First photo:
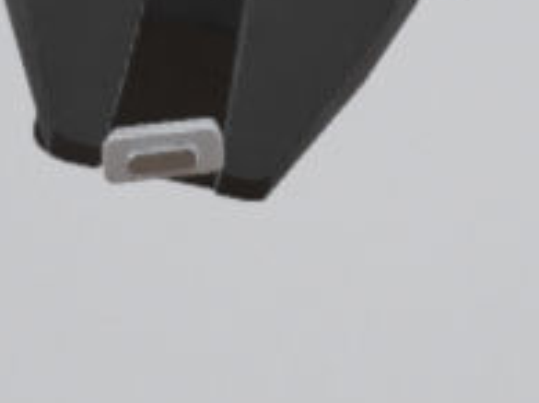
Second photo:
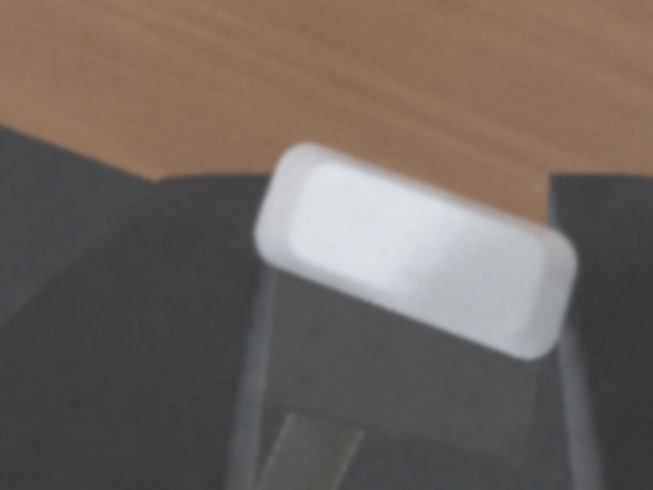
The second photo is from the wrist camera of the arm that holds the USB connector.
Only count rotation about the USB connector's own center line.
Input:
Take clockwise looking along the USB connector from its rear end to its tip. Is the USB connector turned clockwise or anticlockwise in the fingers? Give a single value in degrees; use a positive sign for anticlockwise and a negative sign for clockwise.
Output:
-19

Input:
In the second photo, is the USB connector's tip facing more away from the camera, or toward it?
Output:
away

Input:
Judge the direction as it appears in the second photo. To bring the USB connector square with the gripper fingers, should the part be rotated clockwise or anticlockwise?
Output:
anticlockwise
